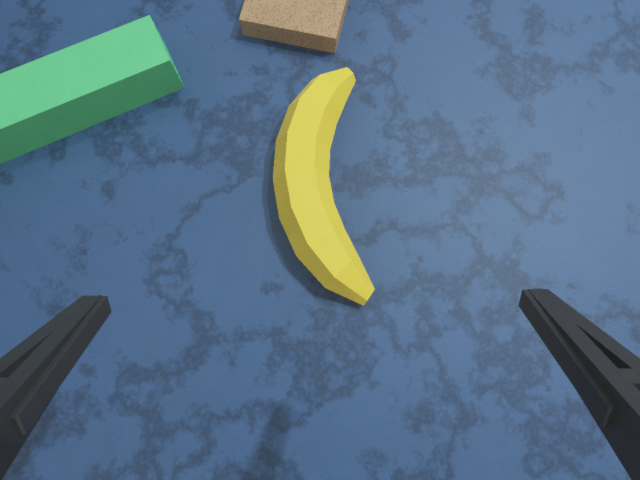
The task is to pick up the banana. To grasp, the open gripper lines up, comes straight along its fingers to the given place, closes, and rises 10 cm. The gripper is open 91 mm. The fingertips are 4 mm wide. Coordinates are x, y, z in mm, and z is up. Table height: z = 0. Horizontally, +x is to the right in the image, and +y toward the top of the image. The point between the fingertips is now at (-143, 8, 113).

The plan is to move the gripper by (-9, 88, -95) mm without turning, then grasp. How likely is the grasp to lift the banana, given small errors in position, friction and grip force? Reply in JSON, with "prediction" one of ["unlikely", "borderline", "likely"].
{"prediction": "borderline"}

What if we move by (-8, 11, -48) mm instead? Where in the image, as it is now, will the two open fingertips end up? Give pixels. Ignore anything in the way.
(156, 284) and (431, 280)

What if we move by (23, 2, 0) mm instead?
(212, 292) and (621, 286)
